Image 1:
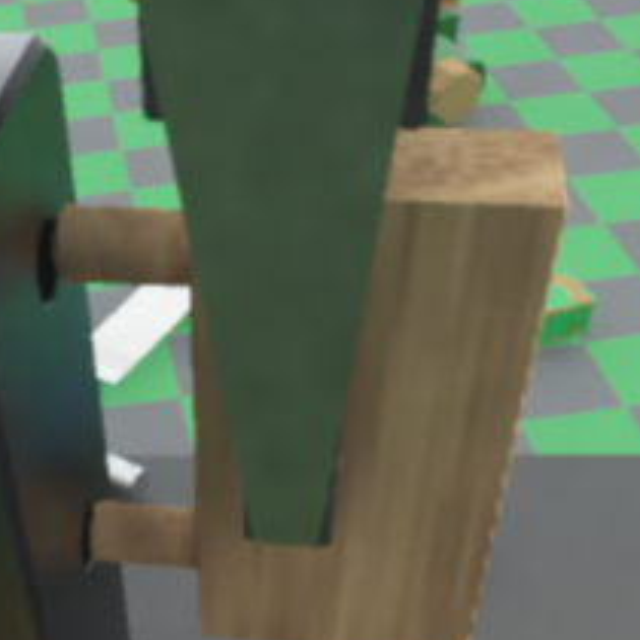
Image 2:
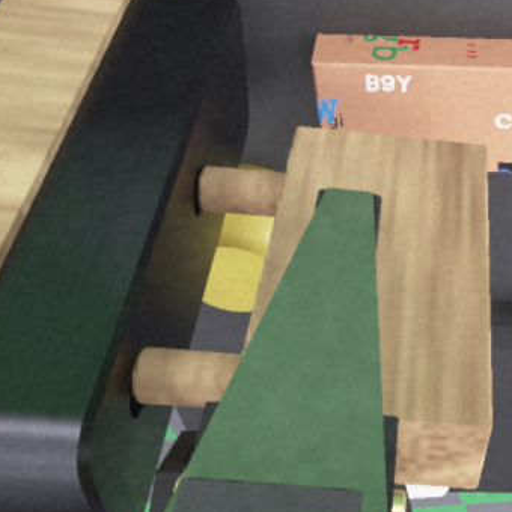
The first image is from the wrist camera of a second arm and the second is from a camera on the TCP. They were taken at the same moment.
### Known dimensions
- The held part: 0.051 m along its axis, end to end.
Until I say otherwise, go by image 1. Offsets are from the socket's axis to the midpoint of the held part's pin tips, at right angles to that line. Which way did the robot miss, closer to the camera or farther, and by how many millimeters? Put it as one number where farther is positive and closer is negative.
+2 mm
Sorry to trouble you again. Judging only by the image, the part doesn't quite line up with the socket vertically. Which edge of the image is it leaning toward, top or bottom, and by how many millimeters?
Top, 2 mm
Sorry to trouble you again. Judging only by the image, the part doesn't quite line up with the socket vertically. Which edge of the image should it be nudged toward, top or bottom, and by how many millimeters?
Bottom, 2 mm
